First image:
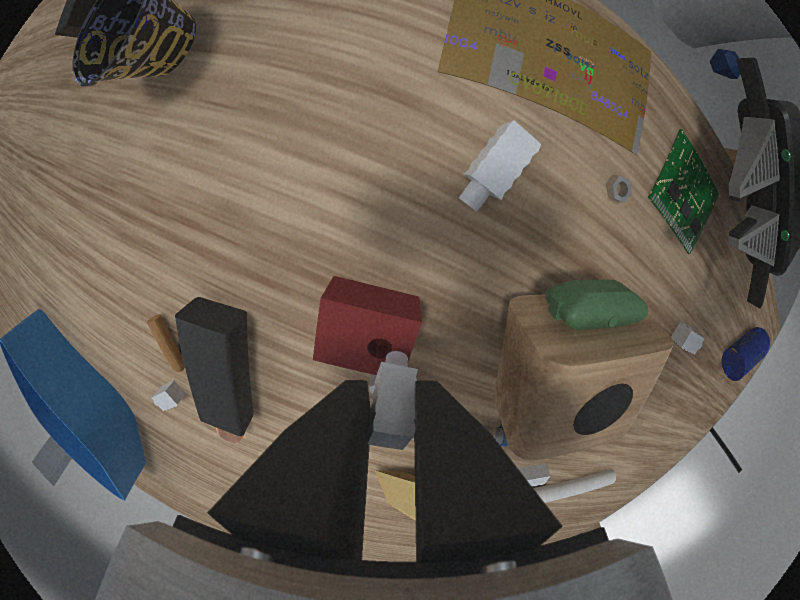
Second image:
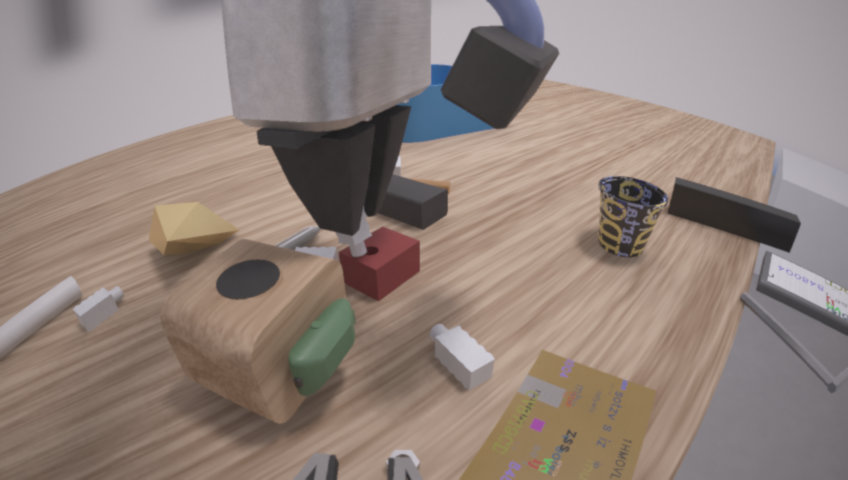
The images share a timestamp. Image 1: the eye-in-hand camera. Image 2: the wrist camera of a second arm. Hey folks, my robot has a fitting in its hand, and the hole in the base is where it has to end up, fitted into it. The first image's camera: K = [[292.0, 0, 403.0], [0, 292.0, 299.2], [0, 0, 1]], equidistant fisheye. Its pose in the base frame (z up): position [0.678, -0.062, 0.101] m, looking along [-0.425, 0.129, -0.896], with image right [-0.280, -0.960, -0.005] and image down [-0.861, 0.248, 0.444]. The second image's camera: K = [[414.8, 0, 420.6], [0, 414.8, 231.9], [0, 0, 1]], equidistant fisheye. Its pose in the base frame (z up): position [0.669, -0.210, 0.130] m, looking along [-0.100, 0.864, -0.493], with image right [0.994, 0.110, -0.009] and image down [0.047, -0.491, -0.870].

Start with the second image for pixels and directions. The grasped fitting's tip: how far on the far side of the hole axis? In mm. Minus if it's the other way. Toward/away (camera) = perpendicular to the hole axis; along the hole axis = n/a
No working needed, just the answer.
-3

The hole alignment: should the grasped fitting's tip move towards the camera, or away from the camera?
away

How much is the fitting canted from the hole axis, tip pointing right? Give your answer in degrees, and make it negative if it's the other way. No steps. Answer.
+10

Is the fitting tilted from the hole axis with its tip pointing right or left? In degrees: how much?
10° right

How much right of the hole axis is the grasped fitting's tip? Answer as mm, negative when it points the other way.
-6

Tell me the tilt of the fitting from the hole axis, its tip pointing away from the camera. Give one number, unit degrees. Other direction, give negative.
-10

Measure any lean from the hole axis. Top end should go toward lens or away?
toward
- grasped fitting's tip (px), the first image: [397, 357]
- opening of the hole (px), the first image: [379, 348]
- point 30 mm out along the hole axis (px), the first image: [372, 414]
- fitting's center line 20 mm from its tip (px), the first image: [392, 408]
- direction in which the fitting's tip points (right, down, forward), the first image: [0.06, -0.65, 0.76]
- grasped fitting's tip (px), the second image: [359, 253]
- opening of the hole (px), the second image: [370, 250]
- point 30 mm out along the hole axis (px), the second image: [366, 196]
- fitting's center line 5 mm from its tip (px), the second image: [356, 244]
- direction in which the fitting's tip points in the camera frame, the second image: [0.22, 0.91, 0.35]
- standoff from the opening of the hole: 1 mm
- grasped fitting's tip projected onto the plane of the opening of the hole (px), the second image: [359, 255]
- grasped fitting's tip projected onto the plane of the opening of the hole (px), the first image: [397, 355]
